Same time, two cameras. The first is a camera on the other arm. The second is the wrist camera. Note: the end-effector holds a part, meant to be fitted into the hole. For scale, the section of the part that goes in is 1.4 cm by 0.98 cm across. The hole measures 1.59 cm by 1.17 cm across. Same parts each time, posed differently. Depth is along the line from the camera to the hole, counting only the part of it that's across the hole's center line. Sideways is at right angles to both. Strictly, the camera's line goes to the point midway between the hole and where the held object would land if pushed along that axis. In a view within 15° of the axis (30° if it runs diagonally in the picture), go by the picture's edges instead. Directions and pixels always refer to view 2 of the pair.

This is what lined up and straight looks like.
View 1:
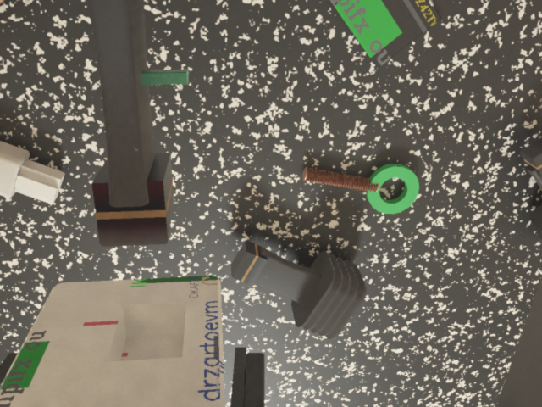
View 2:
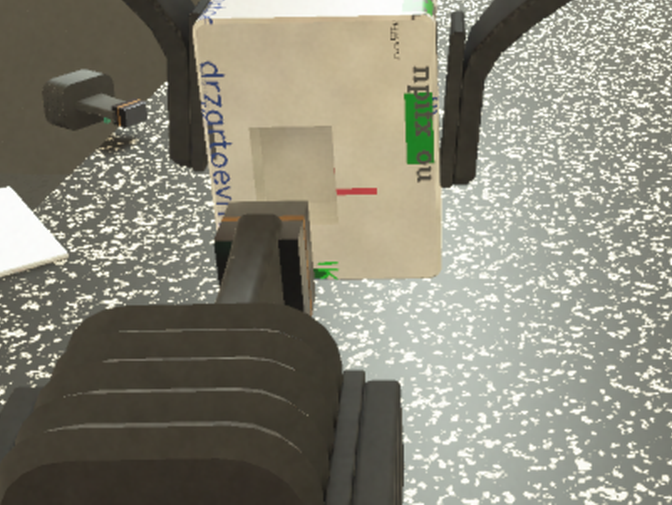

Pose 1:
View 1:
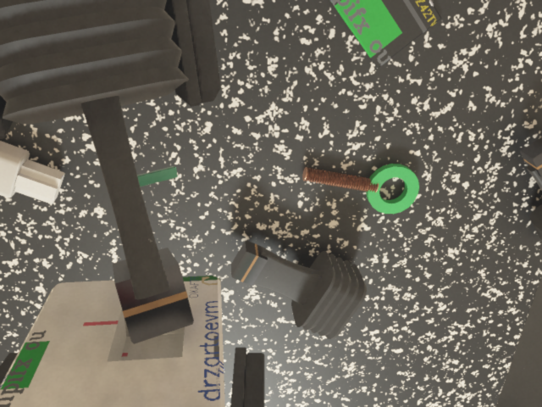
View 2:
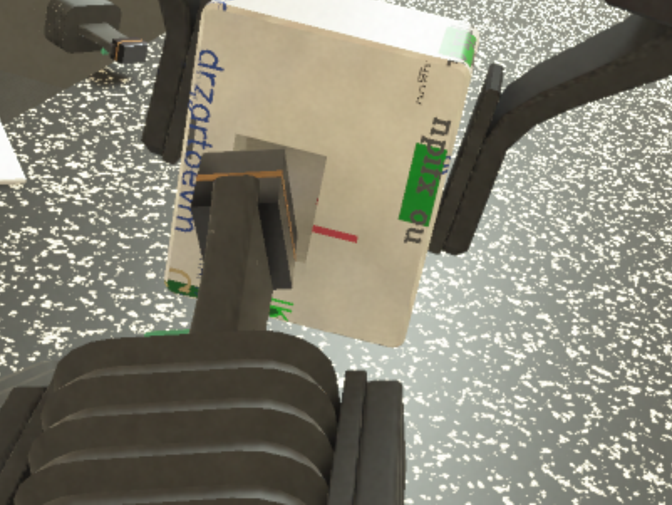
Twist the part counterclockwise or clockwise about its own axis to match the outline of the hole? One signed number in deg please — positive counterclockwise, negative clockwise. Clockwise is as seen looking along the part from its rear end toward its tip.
-14
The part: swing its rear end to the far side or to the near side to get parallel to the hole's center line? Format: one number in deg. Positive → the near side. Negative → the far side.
9
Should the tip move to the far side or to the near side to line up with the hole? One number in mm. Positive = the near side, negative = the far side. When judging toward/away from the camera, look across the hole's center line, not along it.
-1.7
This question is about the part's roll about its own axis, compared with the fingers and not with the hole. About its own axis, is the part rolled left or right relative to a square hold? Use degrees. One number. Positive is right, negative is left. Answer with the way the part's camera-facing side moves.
0
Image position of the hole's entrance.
[271, 200]
